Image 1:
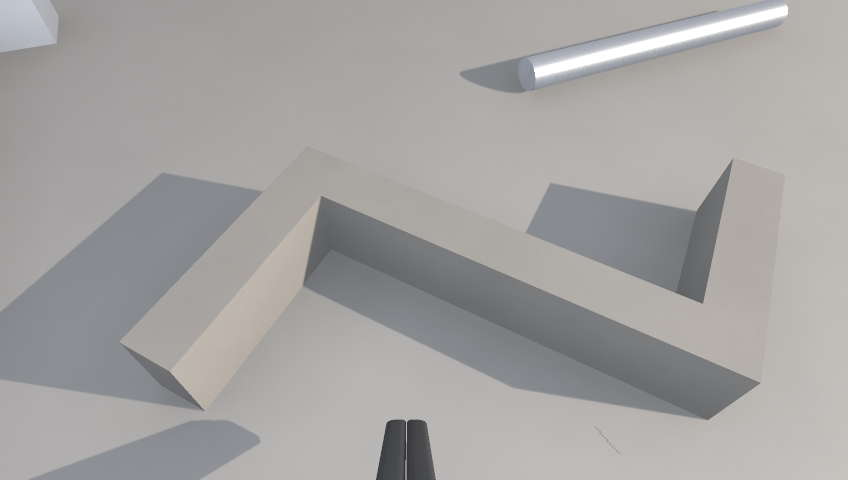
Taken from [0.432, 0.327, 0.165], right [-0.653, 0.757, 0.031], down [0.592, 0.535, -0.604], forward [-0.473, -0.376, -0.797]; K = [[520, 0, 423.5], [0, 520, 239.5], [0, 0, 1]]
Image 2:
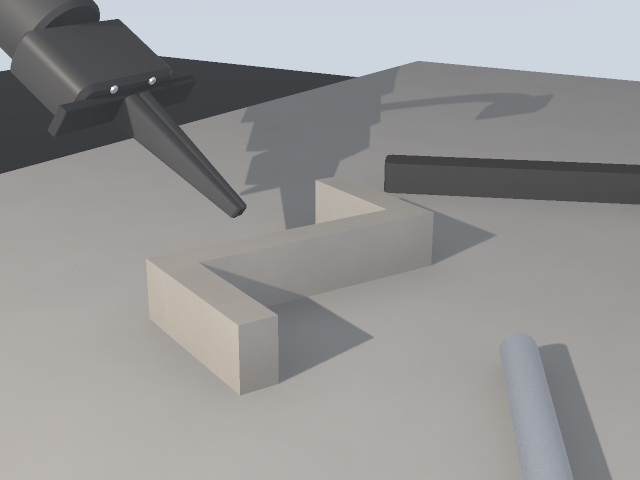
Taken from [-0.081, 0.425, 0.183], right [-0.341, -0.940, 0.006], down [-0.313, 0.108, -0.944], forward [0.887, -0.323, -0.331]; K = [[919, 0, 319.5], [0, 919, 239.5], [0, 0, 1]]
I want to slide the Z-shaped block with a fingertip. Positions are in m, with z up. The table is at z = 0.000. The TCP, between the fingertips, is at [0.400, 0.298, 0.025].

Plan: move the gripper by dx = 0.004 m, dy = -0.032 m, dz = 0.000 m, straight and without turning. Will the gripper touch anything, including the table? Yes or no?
No
